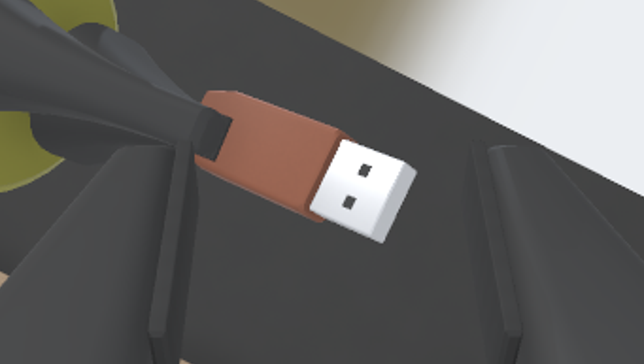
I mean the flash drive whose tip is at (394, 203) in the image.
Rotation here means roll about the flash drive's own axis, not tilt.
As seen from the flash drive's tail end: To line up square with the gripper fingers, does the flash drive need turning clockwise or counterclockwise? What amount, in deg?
clockwise, 4°
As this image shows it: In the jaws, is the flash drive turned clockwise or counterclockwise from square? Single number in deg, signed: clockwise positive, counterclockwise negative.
+4
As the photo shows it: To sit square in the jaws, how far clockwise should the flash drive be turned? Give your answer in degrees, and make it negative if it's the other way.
-4
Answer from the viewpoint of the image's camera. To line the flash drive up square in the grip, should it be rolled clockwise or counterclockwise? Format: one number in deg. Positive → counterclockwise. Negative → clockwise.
+4
